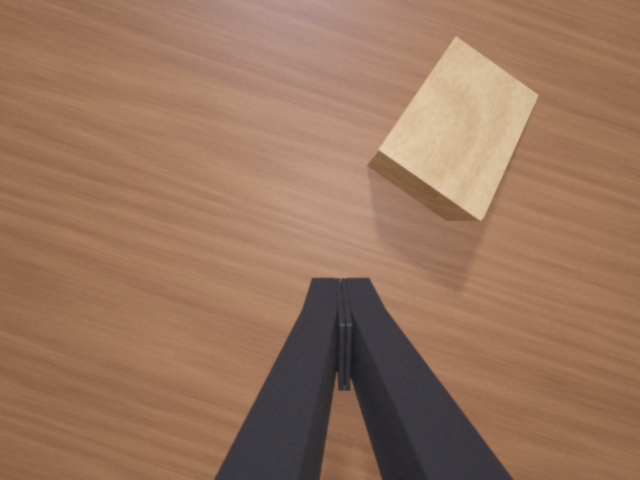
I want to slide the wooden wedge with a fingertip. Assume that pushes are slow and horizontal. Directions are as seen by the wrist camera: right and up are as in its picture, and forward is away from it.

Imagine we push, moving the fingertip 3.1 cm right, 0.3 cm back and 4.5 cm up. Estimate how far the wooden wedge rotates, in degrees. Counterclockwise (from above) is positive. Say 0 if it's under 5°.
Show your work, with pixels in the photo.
The push goes from (340, 306) to (433, 174).
In the photo, it goes mostly up.
The center of mass is at (447, 142). Projected to the push's height, it's at (461, 133).
The push's line passes through the center of mass.
Pushing up, through the center of mass, slides it with almost no turn.
Answer: 0
